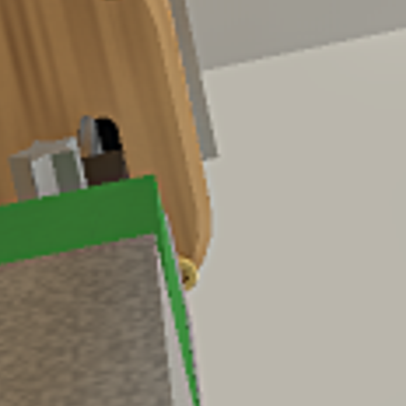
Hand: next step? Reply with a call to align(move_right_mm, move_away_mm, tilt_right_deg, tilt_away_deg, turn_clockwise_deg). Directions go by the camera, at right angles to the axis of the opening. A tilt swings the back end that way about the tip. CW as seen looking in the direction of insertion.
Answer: align(1.8, 1.7, 1, 5, 0)
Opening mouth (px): (111,167)
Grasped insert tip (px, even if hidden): (95,160)
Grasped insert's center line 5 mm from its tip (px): (95,174)
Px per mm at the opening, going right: 8.6
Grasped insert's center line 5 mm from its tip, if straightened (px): (96,178)
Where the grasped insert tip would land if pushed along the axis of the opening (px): (95,155)
